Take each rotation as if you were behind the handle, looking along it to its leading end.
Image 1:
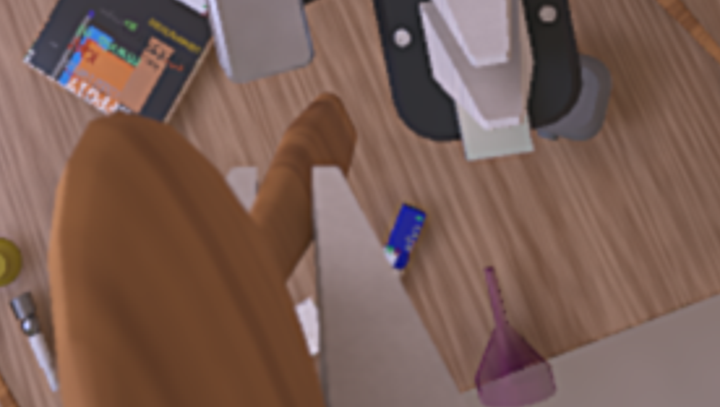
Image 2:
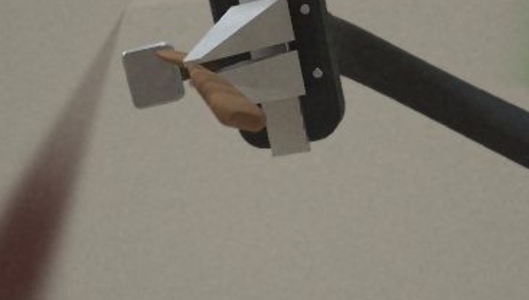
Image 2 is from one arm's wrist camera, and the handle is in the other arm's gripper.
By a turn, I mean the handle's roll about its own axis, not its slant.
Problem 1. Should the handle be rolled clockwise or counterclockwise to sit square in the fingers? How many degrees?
clockwise, 26°

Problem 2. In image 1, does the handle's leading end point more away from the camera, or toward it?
away
